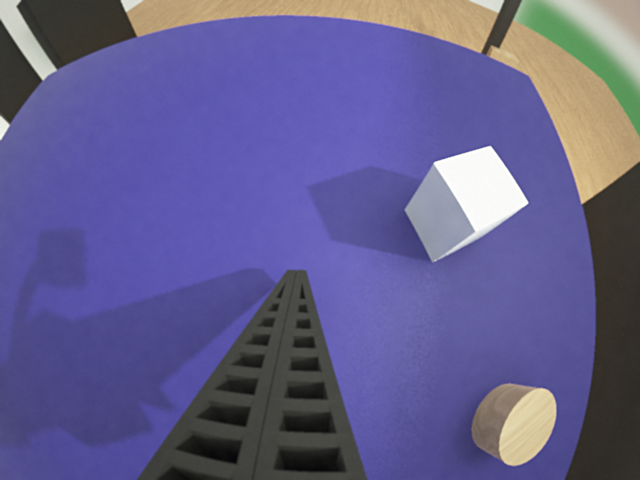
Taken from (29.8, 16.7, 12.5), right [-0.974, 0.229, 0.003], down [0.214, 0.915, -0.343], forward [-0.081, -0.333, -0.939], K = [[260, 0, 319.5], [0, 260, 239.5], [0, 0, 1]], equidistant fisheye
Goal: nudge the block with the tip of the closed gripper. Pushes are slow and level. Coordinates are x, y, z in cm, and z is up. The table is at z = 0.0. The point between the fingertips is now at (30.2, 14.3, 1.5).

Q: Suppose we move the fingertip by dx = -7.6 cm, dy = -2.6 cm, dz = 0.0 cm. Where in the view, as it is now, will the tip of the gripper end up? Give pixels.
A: (431, 195)

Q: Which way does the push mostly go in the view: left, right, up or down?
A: right

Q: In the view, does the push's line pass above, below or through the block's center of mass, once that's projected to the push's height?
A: Above it

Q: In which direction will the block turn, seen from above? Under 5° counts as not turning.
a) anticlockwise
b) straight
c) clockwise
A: c
